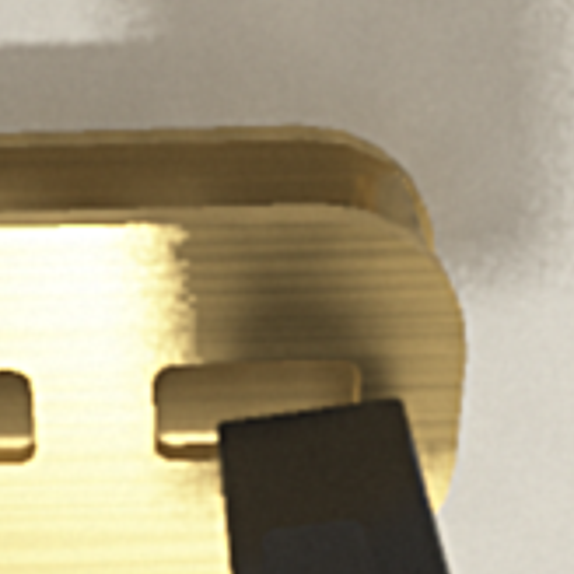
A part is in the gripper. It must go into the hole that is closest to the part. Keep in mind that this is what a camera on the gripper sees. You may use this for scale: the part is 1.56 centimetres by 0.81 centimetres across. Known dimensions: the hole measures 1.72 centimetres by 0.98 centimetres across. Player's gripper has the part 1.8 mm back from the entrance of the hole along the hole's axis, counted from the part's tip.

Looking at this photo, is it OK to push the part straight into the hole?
Not yet. Roll the part 8° clockwise, as seen from its tail end. Shift the part 4 mm left and 3 mm towards the camera. Then guide it straight in.
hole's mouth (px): (254, 411)
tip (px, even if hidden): (312, 444)
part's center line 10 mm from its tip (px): (325, 517)
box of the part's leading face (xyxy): [222, 399, 401, 488]
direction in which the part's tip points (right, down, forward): [0.00, -0.55, 0.84]
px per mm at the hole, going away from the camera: 10.0
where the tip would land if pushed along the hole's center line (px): (310, 432)
